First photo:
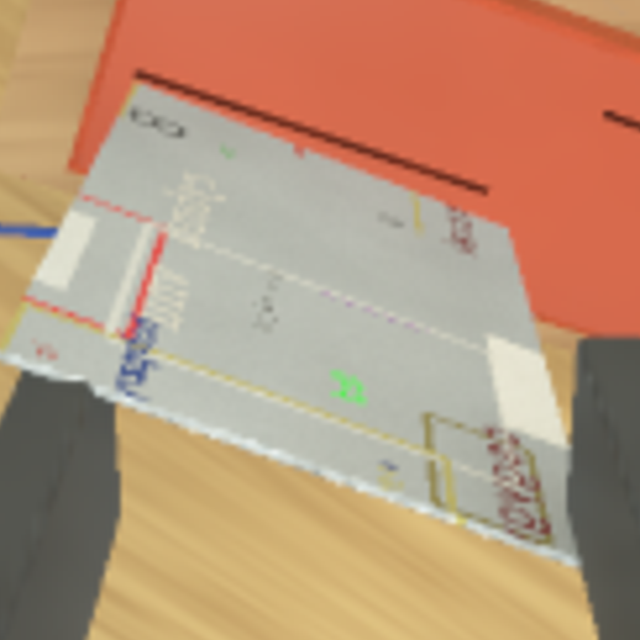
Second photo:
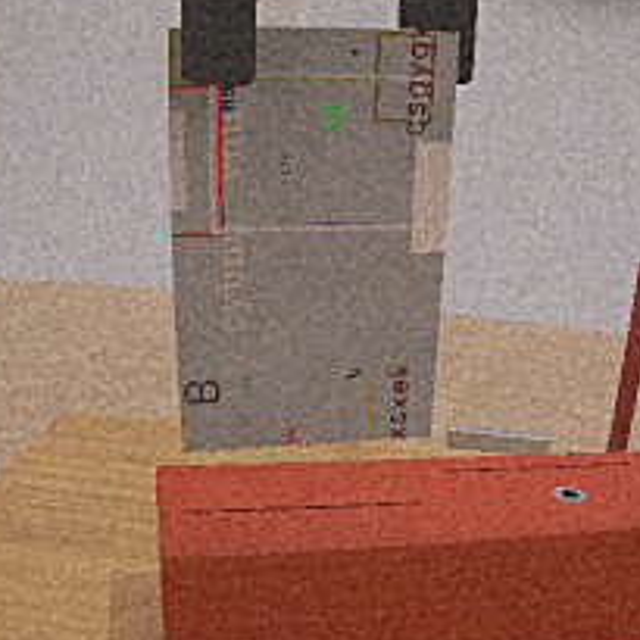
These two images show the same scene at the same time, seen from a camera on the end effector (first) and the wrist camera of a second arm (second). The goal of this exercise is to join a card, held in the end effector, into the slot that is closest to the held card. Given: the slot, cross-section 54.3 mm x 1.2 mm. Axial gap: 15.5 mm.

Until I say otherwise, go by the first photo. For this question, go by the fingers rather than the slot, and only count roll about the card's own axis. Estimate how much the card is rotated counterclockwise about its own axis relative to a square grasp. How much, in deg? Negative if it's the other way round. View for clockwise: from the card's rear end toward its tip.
-22
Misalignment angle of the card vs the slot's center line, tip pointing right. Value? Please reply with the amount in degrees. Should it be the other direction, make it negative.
5
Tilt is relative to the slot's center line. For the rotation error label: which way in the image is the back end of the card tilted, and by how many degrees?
Left, 5°
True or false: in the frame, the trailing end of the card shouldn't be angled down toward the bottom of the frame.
True
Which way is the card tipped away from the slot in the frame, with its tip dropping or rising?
rising
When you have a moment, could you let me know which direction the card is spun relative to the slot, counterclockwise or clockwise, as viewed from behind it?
Clockwise
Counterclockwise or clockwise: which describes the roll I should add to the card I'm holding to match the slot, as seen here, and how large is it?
Counterclockwise, 2°.
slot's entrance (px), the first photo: (316, 134)
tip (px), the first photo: (324, 159)
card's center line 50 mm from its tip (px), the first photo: (316, 301)
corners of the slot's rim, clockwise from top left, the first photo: (143, 71), (483, 185), (480, 193), (141, 80)
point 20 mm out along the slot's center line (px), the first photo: (326, 167)
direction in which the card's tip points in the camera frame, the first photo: [0.00, -0.40, 0.92]
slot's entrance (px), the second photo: (305, 507)
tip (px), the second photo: (308, 443)
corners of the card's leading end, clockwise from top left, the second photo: (189, 450), (423, 435), (424, 437), (189, 452)
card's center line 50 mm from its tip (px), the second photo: (312, 213)
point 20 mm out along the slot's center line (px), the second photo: (310, 424)
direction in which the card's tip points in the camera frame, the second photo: [-0.05, 0.89, 0.46]
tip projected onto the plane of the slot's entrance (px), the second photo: (305, 507)
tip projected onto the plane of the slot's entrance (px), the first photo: (316, 134)
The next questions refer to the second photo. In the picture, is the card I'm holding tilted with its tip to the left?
No
